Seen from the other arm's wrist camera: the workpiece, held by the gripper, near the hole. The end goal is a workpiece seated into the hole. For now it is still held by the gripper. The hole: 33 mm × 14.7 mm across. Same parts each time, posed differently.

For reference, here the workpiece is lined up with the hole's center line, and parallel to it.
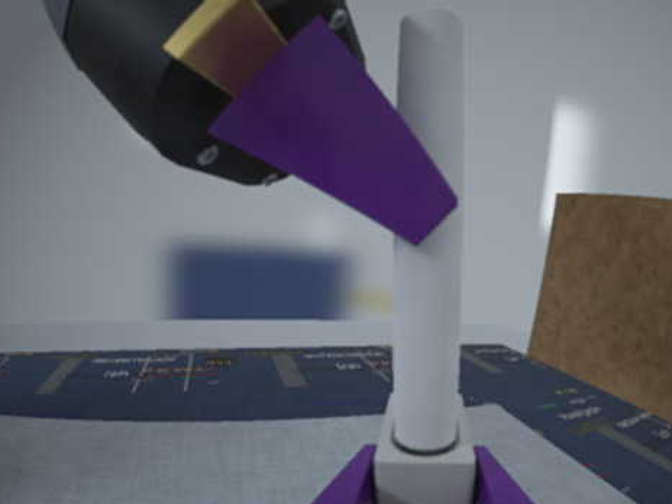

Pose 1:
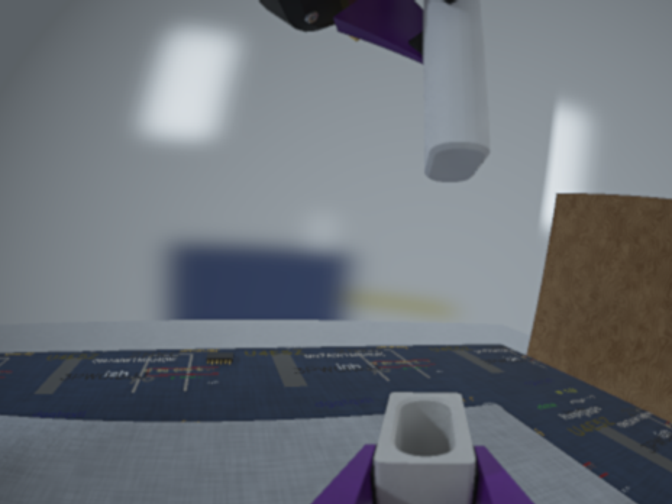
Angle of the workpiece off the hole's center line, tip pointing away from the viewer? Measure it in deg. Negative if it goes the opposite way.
-4.0
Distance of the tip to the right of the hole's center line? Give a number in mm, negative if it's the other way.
+6.2
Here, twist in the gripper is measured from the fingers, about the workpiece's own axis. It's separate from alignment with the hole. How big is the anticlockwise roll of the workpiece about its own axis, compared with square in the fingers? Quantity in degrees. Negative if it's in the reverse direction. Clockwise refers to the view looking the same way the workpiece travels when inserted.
0.0
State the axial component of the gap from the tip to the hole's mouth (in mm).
66.1 mm

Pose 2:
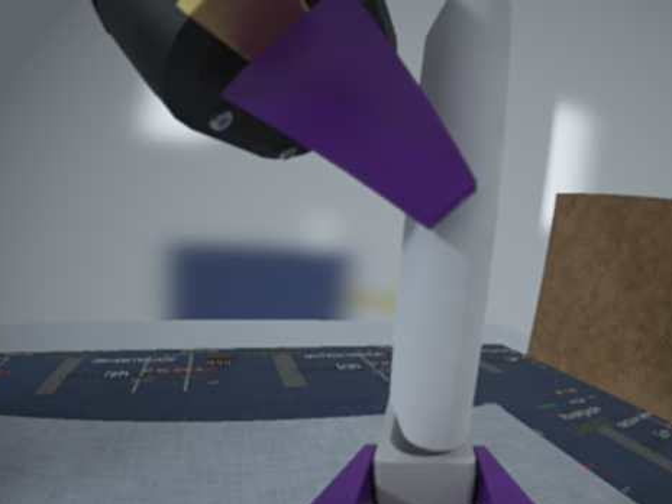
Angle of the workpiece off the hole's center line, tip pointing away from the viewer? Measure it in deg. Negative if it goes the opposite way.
+1.0
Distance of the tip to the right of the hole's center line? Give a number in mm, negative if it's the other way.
-0.2
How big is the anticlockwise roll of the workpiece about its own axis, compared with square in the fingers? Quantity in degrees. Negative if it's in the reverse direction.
+18.7
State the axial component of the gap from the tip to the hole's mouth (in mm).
3.2 mm

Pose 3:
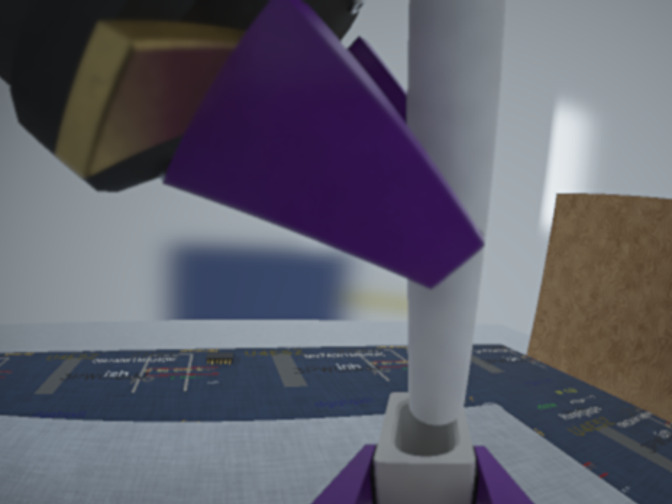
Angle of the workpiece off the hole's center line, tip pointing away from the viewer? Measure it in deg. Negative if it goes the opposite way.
+26.6
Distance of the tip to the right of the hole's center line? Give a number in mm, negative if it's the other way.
+2.7
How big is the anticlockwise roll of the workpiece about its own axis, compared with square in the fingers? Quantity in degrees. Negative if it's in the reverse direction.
0.0
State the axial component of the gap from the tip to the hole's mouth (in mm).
7.2 mm

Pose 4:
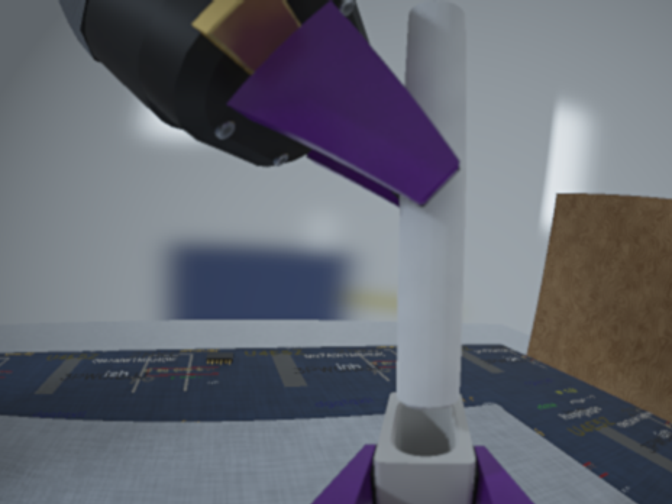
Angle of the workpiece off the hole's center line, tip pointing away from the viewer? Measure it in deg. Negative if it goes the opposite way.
-3.0
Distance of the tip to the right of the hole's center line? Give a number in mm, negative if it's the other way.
+0.6
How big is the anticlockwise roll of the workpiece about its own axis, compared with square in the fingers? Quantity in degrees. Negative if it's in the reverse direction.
0.0
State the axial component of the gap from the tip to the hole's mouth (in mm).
8.4 mm

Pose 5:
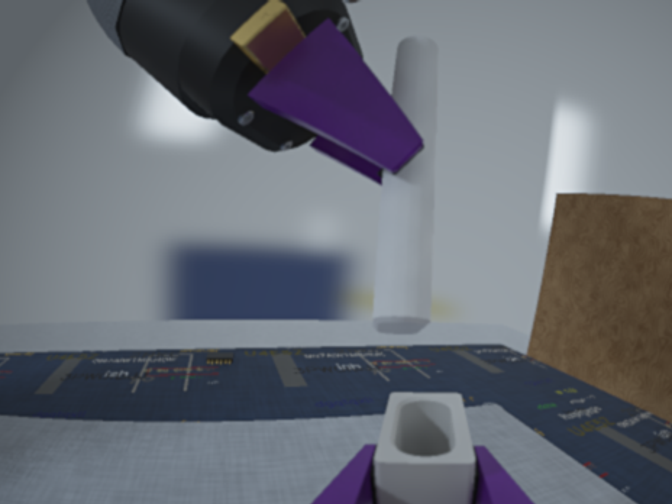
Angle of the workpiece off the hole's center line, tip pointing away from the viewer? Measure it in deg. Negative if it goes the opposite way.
-18.4
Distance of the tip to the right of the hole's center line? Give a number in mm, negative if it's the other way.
-7.1
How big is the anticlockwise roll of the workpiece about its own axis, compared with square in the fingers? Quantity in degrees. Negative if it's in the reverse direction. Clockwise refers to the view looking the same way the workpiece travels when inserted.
+7.7
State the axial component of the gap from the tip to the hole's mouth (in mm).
22.1 mm

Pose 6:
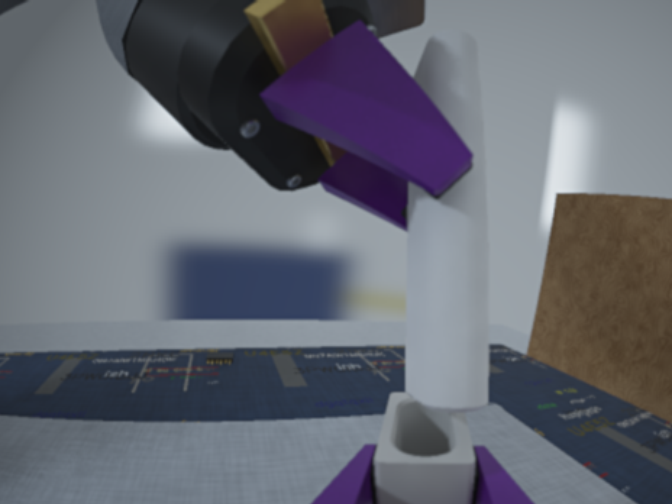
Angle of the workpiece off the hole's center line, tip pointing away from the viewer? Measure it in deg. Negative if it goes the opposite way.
-13.8
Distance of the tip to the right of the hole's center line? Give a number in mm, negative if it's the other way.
+4.2
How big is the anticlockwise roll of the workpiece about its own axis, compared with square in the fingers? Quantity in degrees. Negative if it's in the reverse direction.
+14.8
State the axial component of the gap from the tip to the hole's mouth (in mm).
7.6 mm

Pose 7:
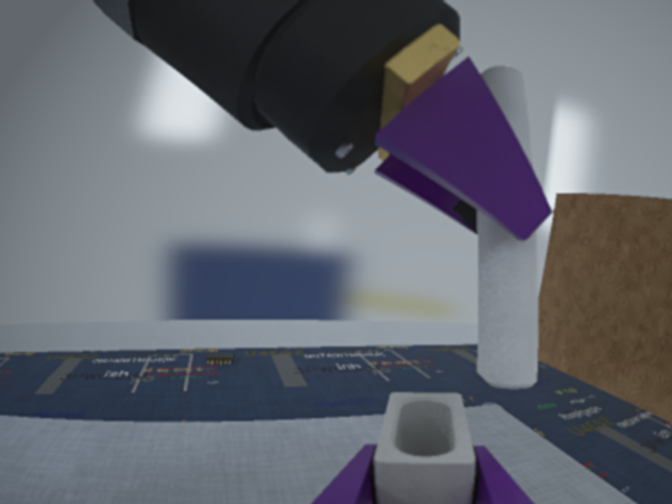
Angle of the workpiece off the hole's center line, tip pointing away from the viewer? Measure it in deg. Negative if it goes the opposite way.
-10.4
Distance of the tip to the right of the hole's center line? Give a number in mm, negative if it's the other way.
+21.7
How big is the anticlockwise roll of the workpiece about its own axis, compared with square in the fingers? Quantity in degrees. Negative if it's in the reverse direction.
-8.9
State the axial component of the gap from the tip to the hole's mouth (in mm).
5.4 mm
